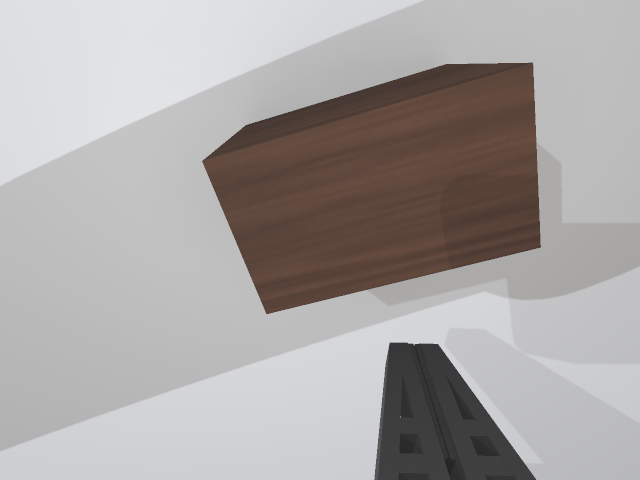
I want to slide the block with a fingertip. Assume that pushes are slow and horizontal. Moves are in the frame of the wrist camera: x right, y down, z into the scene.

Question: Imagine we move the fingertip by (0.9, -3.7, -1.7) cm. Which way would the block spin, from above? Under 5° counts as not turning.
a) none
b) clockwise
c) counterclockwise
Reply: c

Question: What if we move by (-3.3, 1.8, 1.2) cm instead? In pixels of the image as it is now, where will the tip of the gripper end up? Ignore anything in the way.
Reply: (281, 406)

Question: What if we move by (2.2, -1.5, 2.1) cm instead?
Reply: (468, 285)

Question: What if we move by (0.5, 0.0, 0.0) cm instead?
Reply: (433, 354)

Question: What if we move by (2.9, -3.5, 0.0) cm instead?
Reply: (529, 214)

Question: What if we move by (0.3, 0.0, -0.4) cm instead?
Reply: (428, 359)
